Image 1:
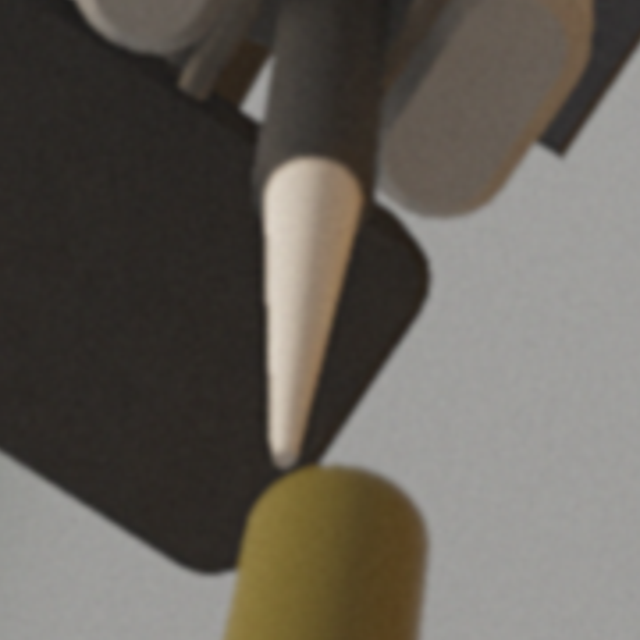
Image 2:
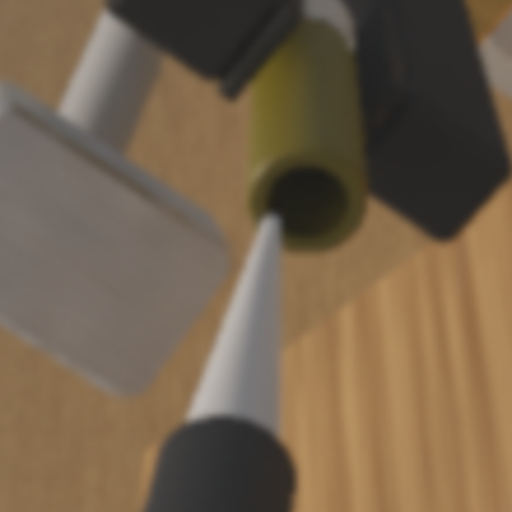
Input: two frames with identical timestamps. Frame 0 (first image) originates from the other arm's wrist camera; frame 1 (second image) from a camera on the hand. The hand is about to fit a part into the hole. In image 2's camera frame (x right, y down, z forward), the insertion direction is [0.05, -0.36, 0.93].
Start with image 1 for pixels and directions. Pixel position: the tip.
(284, 458)

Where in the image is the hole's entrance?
(338, 540)

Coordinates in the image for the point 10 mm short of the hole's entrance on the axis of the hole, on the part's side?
(355, 438)

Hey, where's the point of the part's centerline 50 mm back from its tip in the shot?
(331, 41)

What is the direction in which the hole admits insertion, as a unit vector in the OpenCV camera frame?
[0.02, 0.29, -0.96]

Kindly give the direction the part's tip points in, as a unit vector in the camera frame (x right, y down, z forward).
[0.06, 0.37, -0.93]

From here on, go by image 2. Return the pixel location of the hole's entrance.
(307, 202)

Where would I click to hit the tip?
(271, 223)

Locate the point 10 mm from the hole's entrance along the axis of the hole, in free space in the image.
(308, 265)

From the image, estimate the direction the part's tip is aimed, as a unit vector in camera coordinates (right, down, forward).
[0.13, -0.39, 0.91]

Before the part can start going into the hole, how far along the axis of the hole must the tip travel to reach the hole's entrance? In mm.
9 mm

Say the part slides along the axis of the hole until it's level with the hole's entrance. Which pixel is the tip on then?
(272, 167)

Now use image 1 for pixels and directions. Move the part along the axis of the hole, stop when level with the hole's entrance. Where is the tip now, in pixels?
(263, 555)

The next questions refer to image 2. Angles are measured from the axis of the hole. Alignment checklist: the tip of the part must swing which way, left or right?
left

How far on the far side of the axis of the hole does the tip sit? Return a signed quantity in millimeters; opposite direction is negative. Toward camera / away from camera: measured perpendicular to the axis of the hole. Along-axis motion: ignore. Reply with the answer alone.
-3

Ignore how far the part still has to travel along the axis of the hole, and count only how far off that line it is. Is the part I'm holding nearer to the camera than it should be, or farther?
It's nearer than it should be.

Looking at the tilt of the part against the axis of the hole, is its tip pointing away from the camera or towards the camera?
Towards

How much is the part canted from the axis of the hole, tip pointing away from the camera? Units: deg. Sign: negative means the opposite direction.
-2

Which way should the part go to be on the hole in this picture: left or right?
right

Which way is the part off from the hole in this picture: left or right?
left
